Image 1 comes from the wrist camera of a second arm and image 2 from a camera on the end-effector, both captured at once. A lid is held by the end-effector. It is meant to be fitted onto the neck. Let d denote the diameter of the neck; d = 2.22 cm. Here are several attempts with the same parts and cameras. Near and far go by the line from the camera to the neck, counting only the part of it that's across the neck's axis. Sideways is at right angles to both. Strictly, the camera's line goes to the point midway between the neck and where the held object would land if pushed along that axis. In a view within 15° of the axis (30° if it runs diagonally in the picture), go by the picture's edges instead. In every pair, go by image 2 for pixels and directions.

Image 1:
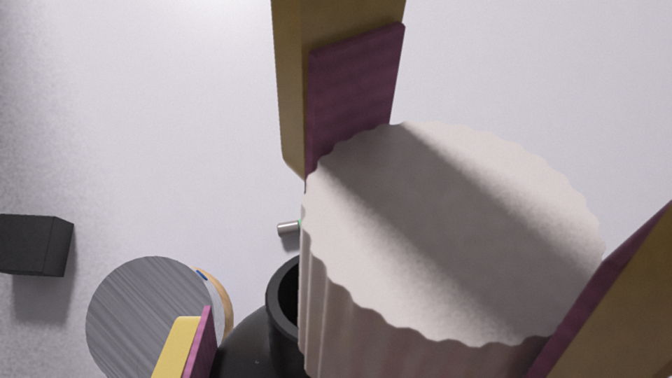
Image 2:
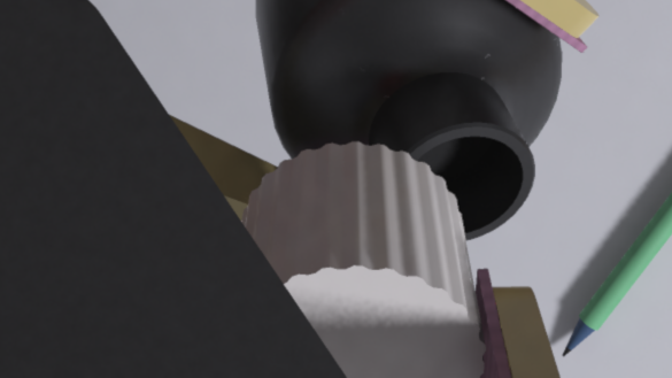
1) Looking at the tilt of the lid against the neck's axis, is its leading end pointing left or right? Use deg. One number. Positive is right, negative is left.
8

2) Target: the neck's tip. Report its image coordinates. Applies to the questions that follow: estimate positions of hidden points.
(462, 187)

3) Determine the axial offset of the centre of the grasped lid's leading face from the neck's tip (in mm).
8.1

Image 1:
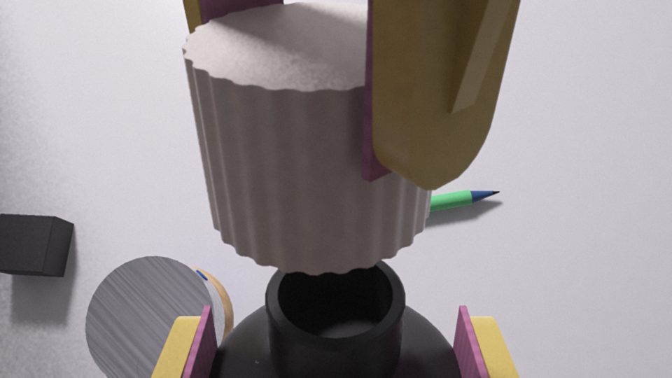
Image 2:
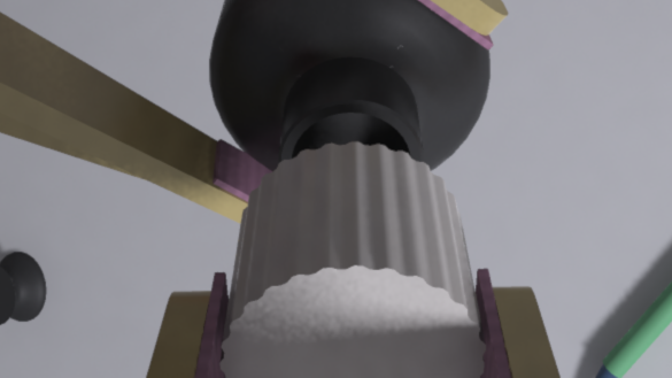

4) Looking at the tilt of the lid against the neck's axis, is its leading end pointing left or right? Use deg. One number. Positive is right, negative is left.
0

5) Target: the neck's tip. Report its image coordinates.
(351, 163)

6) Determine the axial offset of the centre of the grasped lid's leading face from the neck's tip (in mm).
19.2

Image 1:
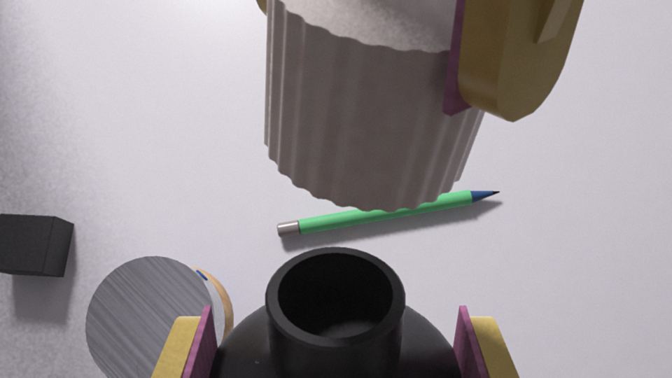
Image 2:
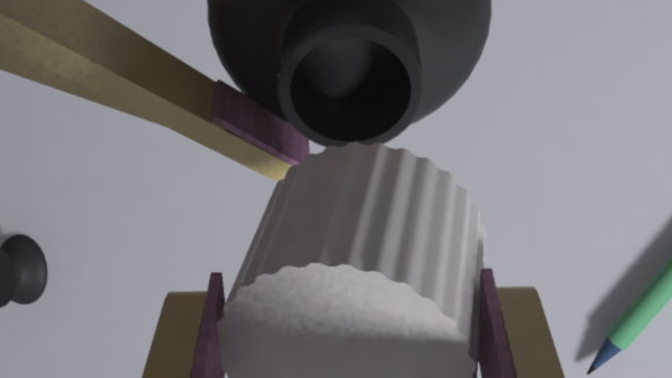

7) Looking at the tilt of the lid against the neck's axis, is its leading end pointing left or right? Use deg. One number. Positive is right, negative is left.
11

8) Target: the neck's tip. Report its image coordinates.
(350, 91)

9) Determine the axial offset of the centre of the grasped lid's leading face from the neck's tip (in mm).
23.3

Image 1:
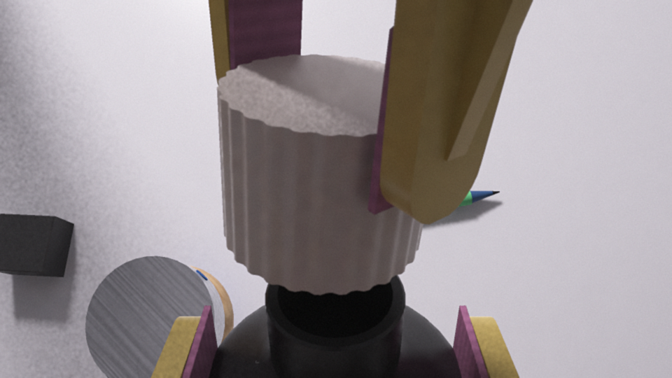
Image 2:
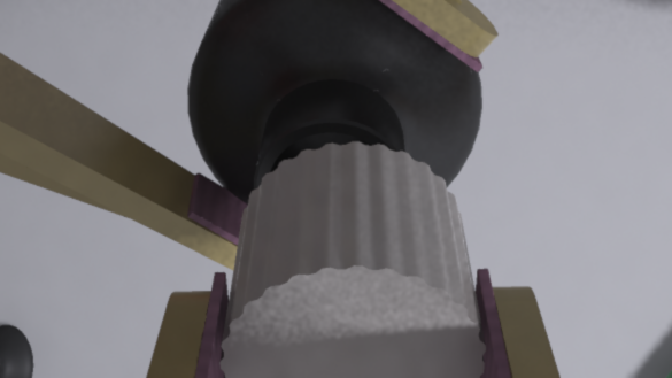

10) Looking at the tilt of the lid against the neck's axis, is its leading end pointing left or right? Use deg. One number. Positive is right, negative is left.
-1

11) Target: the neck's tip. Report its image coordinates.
(331, 189)

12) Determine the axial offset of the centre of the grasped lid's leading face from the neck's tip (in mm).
10.9

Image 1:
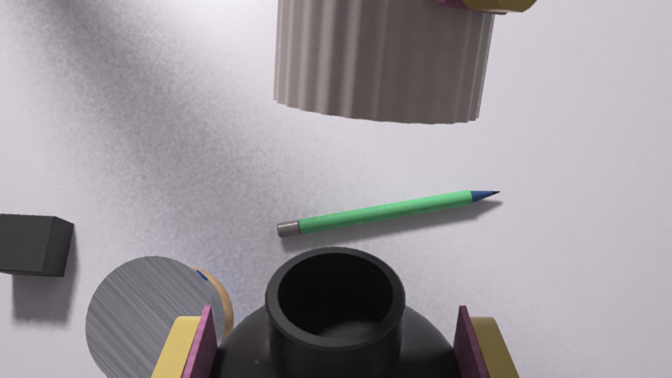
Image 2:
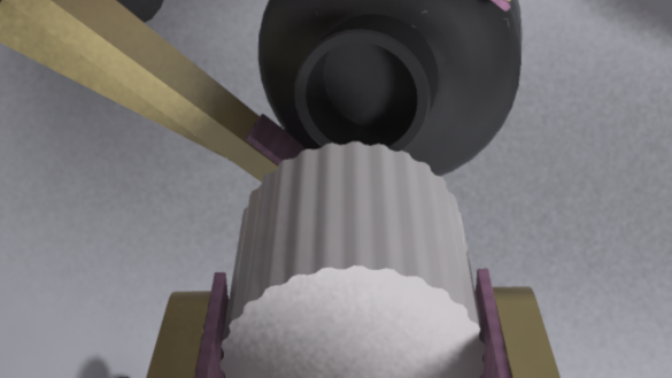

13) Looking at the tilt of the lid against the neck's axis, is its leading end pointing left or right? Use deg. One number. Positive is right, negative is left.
-17

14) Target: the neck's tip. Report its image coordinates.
(361, 97)

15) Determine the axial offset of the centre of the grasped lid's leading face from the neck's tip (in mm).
27.6

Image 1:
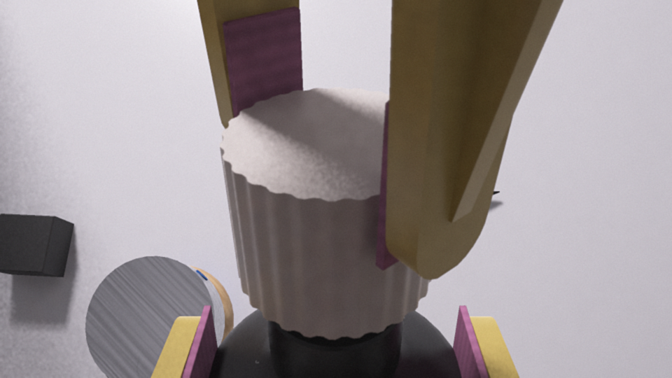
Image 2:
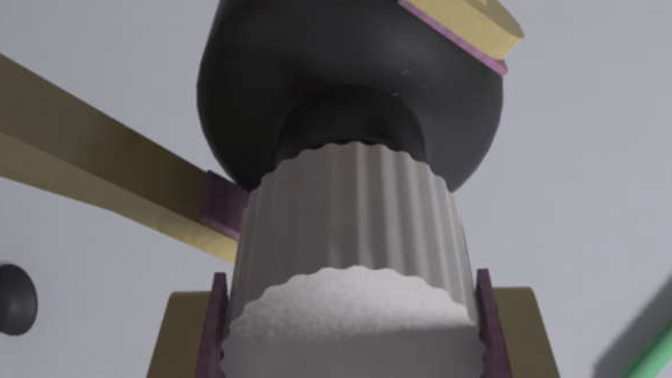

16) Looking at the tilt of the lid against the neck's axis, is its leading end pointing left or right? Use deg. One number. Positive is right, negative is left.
0

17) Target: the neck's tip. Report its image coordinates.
(351, 203)

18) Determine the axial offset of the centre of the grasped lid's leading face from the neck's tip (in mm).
6.2
